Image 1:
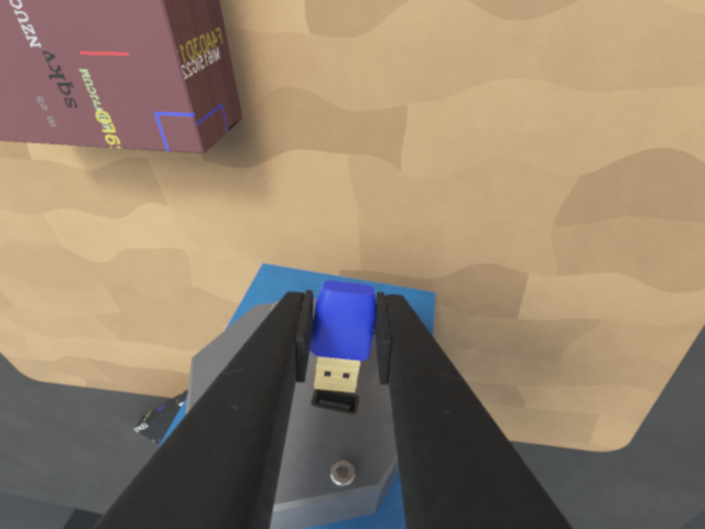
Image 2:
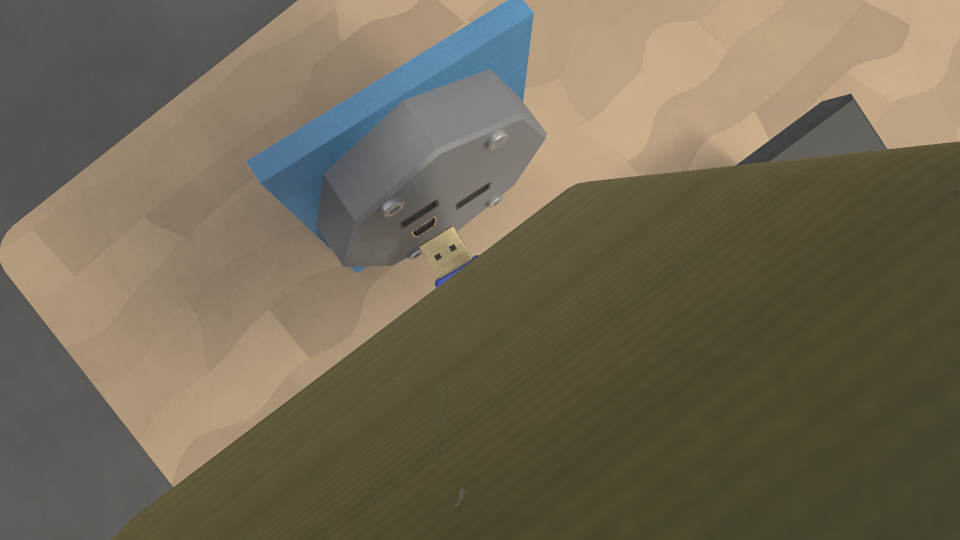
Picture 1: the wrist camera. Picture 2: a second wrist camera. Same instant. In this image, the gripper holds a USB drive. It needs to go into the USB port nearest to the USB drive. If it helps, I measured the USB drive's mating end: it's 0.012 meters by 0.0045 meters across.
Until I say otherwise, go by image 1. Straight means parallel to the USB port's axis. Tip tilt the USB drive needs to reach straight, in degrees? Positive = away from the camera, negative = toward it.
+19°
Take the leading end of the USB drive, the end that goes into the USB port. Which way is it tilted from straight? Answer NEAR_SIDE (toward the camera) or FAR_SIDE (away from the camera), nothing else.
NEAR_SIDE
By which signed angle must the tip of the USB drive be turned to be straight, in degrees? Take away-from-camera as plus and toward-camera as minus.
+19°
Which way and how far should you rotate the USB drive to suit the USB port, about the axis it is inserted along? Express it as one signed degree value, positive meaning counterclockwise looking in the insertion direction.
-10°
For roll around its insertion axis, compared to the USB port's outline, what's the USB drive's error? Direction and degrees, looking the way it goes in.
Counterclockwise 10°
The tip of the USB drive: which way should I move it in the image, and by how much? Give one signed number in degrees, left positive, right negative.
-5°
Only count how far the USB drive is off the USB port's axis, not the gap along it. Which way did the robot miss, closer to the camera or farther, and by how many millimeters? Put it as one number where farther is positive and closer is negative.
-0.8 mm
